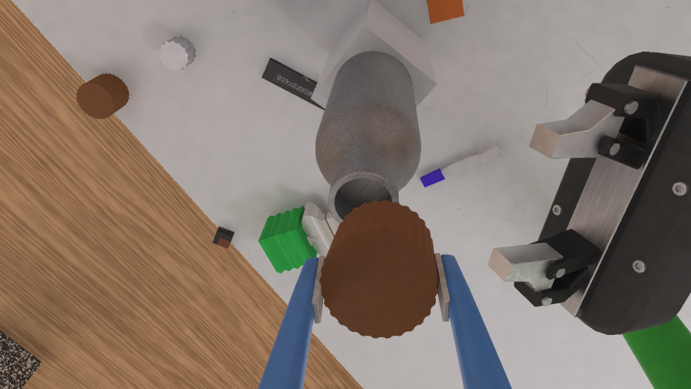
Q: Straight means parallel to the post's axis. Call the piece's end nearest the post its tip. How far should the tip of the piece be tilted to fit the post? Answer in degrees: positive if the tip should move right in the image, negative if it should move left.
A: -3°
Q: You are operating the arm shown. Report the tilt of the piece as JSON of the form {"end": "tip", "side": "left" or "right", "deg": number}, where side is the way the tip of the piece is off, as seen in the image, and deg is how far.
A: {"end": "tip", "side": "right", "deg": 3}
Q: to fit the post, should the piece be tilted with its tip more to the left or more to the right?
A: left
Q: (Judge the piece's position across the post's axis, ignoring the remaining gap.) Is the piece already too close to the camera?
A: Yes
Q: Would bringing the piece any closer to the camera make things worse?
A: Yes
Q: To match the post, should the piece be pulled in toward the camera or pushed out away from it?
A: Pushed out
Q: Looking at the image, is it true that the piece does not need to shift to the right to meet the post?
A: Yes
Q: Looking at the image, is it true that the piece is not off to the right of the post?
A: No
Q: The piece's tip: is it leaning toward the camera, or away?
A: away
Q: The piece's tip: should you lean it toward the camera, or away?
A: toward
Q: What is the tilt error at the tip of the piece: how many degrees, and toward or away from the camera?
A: 14° away from the camera
